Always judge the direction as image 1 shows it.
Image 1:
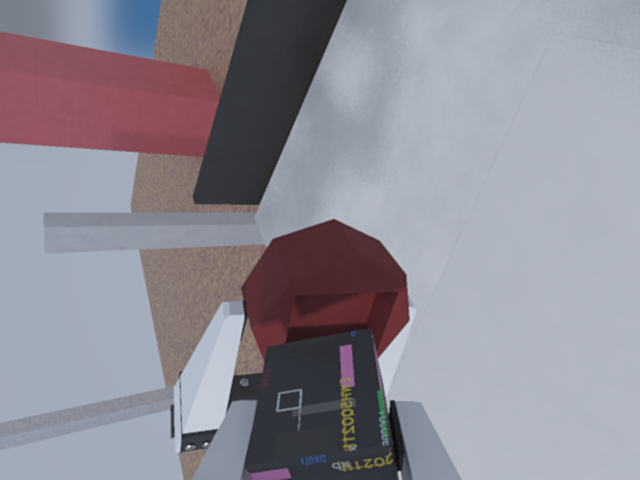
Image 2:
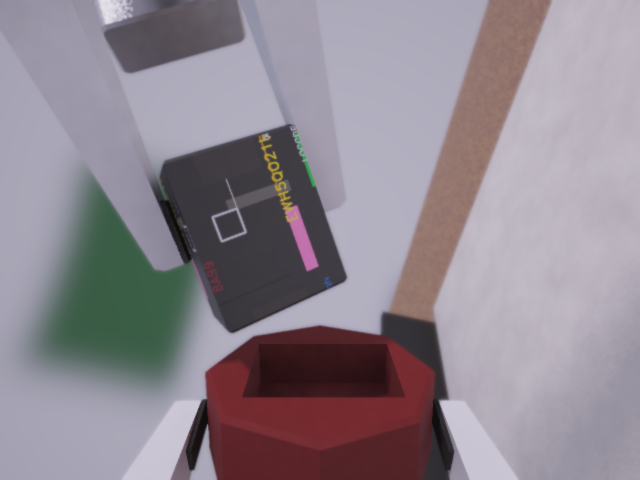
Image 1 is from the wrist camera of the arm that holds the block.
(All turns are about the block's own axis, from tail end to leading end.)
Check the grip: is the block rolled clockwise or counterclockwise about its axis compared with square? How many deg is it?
Counterclockwise, 13°
